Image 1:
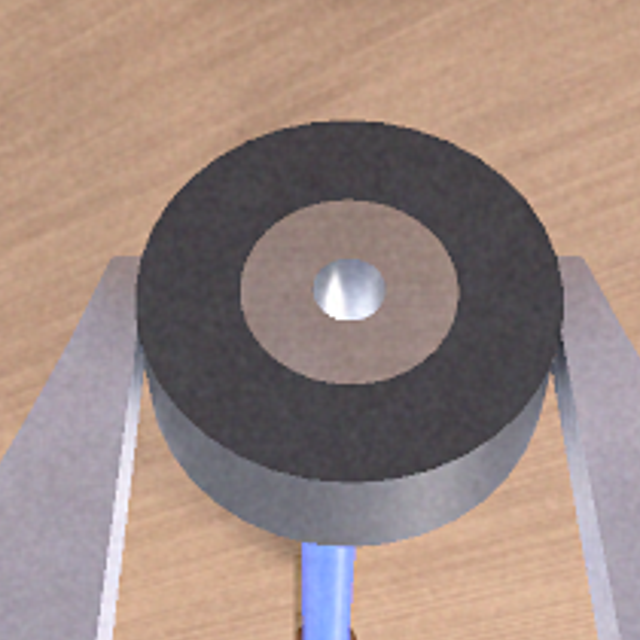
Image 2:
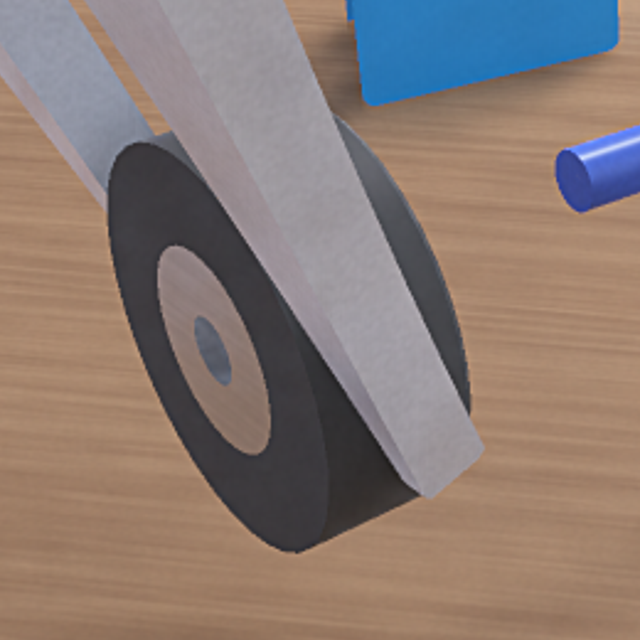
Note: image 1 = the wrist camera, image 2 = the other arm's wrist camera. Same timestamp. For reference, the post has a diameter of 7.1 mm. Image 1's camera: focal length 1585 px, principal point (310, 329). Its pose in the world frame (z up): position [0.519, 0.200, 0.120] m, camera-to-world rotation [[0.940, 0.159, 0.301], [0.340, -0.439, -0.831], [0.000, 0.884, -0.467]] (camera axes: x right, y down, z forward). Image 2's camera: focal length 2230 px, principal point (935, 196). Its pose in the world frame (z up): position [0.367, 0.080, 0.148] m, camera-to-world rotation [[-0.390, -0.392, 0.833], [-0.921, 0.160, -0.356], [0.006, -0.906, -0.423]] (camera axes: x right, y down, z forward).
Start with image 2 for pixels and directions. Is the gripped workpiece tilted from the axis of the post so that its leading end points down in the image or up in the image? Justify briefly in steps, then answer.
Leading end at (357, 292)
10 mm back along its center line: (268, 328)
If it were straight, that would be at (267, 323)
The difference has a component of 5.0 px down in the image
At about 10.09 px/mm, that's 5.0 / 10.09 = 0.5 mm
Its rear end leans asin(0.5 / 10) = 3° that way, so its leading end points up in the image
Final answer: up
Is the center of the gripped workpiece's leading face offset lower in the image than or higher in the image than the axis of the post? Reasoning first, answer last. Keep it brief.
Leading end at (357, 292), post at (573, 181)
Gap along the axis ≈ 25.7 mm
Pushed straight on, it lands at (567, 219)
Its miss has a component of 34.4 px down in the image
Scale that way ≈ 9.24 px/mm
Offset = 34.4 / 9.24 = 3.7 mm
Final answer: lower
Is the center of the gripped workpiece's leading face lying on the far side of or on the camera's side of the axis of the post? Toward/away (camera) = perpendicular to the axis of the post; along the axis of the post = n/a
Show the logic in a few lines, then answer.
Image 2: leading end at (357, 292), post at (573, 181)
Image 1: leading end at (346, 367), post at (329, 498)
Let g be the gap along the axis, d the offset away from image 2's camera, and s the offset downward in image 2
s ≈ 3.7 mm
In image 2 it looks 24.3 mm out along the axis: 0.87 g + 0.49 d = 24.3
In image 1 it looks 1.5 mm across the axis (right is positive): 0.86 d - 0.51 s = 1.5
Solving: g = 25.7 mm, d = 3.9 mm
Final answer: far side
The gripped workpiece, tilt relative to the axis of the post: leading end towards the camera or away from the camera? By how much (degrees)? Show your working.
If it were straight, the gripped workpiece would be seen about 66° from end-on
It's seen about 68° from end-on
Its rear end leans 68 - 66 = 2° away from the camera, so its leading end points towards the camera
Final answer: 2° towards
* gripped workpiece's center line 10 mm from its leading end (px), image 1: (348, 319)
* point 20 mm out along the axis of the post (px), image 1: (331, 431)
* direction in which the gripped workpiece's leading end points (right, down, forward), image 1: [0.00, 0.51, 0.86]
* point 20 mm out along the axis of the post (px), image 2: (410, 235)
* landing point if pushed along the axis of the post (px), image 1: (342, 459)
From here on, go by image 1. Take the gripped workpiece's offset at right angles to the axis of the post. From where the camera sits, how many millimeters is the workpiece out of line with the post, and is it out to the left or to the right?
1.4 mm, to the right
